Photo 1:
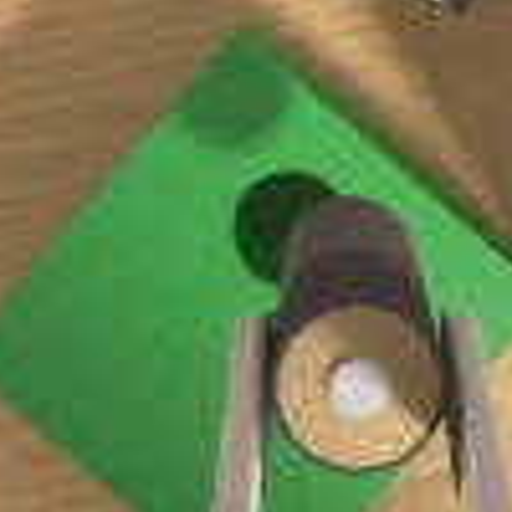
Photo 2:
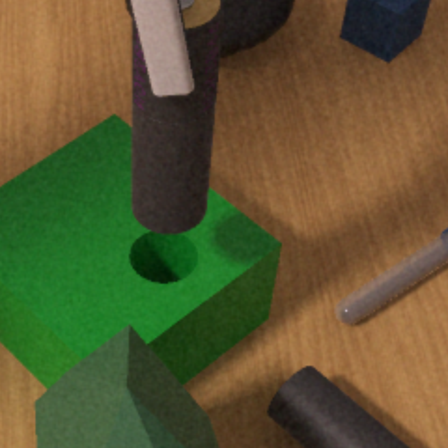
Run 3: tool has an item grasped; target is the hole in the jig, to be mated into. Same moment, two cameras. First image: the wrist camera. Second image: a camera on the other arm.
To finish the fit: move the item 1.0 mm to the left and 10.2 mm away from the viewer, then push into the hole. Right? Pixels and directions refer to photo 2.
Yes. It's already straight, so go ahead.
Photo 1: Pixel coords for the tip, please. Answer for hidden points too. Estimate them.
[349, 260]
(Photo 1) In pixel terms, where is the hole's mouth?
[290, 229]
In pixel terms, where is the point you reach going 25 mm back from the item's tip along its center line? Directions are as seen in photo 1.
[352, 297]
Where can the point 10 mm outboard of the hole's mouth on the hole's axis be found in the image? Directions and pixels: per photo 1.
[289, 240]
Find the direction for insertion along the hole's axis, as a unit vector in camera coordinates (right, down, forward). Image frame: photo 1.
[0.00, -0.02, 1.00]
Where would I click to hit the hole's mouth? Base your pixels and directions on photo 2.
[163, 256]
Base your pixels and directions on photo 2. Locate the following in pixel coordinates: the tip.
[169, 206]
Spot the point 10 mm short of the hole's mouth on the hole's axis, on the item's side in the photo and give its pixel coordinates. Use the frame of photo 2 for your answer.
[164, 235]
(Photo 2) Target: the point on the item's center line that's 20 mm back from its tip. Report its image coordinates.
[171, 156]
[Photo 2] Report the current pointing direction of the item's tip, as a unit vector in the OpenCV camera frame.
[0.05, 0.59, 0.80]
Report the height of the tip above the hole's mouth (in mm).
34.8 mm
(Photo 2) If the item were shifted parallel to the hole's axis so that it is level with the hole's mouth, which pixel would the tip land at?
[165, 282]
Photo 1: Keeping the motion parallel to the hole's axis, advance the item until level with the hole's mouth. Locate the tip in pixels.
[346, 219]
